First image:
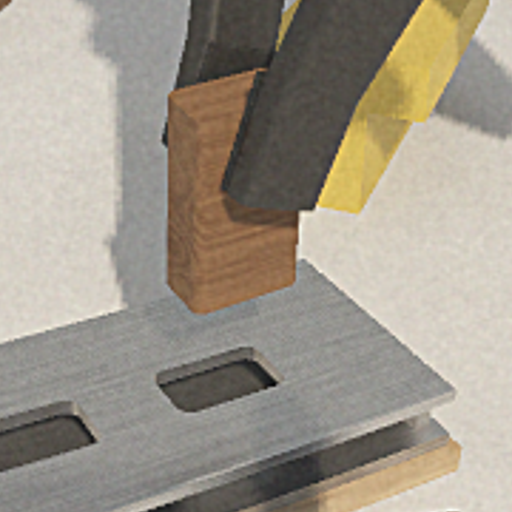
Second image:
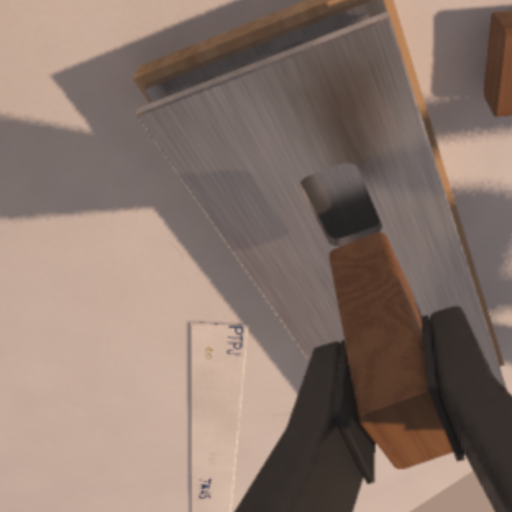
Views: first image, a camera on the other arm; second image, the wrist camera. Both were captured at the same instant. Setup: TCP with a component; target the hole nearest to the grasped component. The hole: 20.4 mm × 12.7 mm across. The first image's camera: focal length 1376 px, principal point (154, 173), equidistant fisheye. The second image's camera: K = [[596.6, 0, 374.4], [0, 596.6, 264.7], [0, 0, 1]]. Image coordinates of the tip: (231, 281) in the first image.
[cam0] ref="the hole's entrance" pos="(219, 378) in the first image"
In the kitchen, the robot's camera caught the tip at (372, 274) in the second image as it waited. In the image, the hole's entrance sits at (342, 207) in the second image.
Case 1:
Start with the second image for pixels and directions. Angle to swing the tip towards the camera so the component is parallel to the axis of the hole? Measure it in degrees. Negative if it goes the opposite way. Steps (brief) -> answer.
If it were straight, the component would be seen about 44° from end-on
It's seen about 46° from end-on
Its tail end leans 46 - 44 = 2° further from the camera, so its tip points nearer to the camera
Answer: -2
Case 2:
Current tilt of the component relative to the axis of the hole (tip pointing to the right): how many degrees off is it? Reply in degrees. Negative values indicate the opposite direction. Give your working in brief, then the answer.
Tip at (372, 274)
30 mm back along its center line: (408, 412)
If it were straight, that would be at (395, 413)
The difference has a component of 12.7 px to the right
At about 6.68 px/mm, that's 12.7 / 6.68 = 1.9 mm
Its tail end leans asin(1.9 / 30) = 4° that way, so its tip points to the left
Answer: -4
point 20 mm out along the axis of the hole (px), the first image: (222, 278)
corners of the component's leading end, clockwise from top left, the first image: (162, 279), (263, 248), (299, 283), (196, 317)
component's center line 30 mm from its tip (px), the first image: (237, 116)
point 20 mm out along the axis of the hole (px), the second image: (350, 272)
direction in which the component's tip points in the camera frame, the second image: [-0.18, -0.68, 0.71]
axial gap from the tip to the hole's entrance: 21.8 mm
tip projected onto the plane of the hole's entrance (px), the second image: (360, 203)
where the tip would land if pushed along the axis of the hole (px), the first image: (227, 391)
